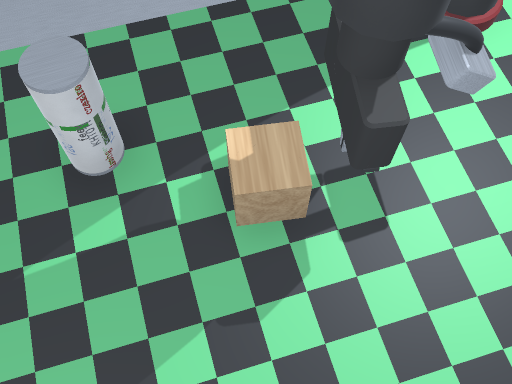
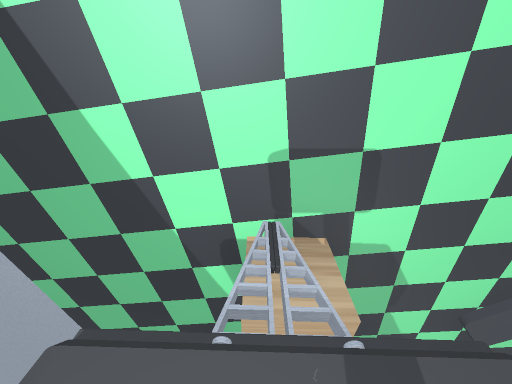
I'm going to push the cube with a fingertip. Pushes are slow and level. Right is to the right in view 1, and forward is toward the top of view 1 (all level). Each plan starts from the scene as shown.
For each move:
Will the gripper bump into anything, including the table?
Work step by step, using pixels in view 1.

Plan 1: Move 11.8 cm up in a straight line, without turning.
Path of the gripper's tip: (343, 147) to (367, 62)
Height above the table: 3.5 cm to 15.3 cm
Nothing is in the way.
Answer: No.

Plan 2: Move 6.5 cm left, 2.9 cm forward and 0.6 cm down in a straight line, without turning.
Path of the gripper's tip: (343, 147) to (271, 124)
Height above the table: 3.5 cm to 3.0 cm
After 4.6 cm, a finger hits the cube at (300, 120).
Answer: Yes.

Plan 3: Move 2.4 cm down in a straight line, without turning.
Path of the gripper's tip: (343, 147) to (339, 160)
Height above the table: 3.5 cm to 1.2 cm
Nothing is in the way.
Answer: No.
